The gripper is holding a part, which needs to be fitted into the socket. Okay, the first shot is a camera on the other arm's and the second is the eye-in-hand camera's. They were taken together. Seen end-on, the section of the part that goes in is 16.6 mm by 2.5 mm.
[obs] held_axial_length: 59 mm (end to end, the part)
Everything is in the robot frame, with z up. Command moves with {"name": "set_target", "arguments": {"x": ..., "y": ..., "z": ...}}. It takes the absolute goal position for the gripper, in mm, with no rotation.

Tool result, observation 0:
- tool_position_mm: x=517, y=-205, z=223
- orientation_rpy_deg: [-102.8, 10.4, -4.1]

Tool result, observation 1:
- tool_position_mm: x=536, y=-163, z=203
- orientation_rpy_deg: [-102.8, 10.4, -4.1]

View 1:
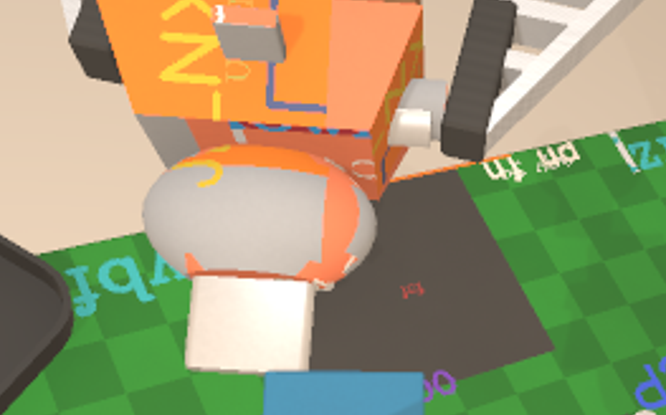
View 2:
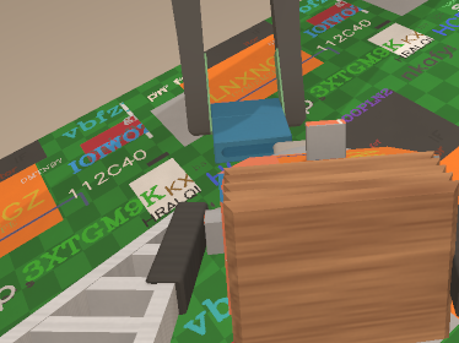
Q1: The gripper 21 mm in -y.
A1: {"name": "set_target", "arguments": {"x": 536, "y": -184, "z": 203}}
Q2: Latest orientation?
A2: [-102.8, 10.4, -4.1]
